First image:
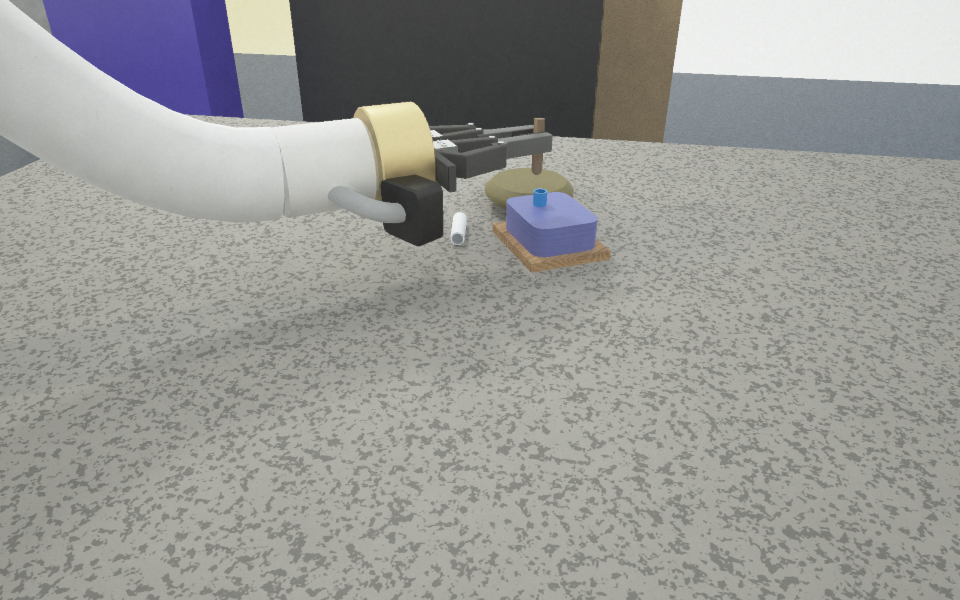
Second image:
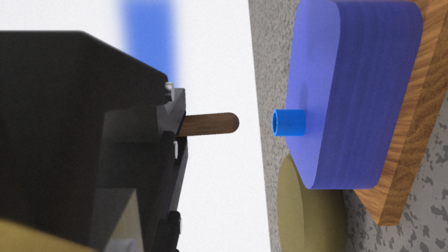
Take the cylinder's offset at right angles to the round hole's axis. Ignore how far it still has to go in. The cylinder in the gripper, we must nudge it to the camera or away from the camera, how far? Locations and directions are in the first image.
Away from the camera, 5.1 mm.
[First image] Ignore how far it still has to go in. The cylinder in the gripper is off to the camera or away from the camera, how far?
To the camera, 5.1 mm.
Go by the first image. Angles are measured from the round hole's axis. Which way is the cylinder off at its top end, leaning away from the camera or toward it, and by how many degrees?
Away from the camera, 7°
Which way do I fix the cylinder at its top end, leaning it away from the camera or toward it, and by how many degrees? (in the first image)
Toward the camera, 7°
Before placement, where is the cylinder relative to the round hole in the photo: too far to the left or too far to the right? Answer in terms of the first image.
It's too far to the left.
